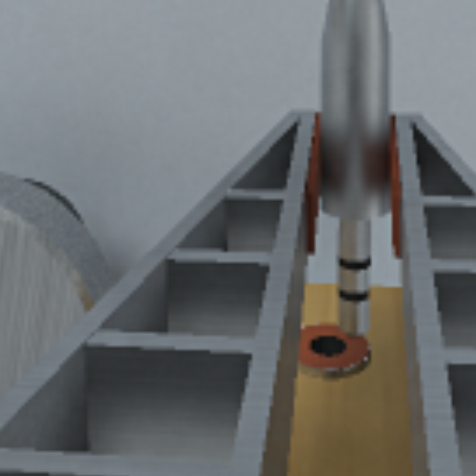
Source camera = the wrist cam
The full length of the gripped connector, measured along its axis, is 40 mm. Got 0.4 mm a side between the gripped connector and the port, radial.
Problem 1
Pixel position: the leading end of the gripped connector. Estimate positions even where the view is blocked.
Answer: [353, 332]
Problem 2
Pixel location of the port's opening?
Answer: [327, 346]
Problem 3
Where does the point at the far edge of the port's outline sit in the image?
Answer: [328, 336]
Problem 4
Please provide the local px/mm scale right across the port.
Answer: 8.8
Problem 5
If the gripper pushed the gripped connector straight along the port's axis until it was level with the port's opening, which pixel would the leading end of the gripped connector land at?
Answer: [353, 360]
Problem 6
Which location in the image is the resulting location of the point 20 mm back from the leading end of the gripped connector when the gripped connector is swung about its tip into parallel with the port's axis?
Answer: [353, 157]
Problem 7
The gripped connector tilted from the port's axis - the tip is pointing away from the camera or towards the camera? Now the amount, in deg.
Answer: 4° towards
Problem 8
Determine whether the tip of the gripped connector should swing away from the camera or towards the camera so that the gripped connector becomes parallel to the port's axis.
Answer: Away
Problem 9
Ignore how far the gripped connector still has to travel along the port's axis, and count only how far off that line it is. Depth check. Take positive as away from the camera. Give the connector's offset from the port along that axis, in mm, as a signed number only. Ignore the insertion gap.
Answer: -2.7
